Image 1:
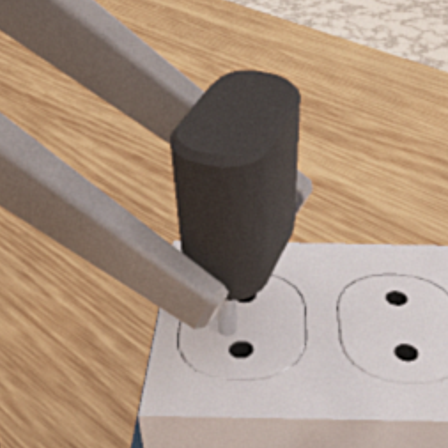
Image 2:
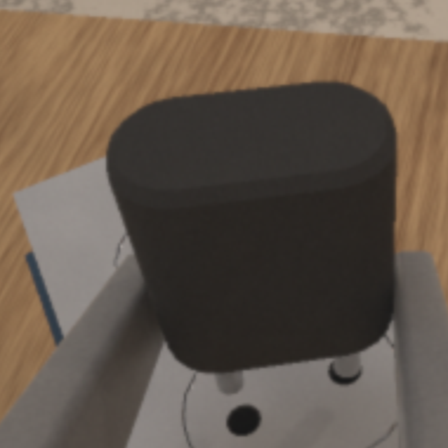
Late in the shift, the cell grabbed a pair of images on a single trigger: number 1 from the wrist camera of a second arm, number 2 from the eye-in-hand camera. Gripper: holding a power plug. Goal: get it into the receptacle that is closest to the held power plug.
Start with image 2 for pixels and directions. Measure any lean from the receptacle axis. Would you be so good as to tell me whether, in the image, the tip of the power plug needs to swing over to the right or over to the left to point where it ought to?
It needs to swing 4.2° over to the right.

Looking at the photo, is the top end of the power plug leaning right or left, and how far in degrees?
Right, 4.2°

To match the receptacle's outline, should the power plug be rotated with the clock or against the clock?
against

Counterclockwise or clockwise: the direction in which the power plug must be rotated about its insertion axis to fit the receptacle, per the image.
counterclockwise

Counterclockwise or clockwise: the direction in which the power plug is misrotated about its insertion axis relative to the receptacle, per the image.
clockwise

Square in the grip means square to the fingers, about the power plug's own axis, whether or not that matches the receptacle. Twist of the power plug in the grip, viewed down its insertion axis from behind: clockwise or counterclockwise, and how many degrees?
Counterclockwise 9.1°

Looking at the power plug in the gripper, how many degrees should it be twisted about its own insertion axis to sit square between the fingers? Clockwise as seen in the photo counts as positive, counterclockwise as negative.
9.1°
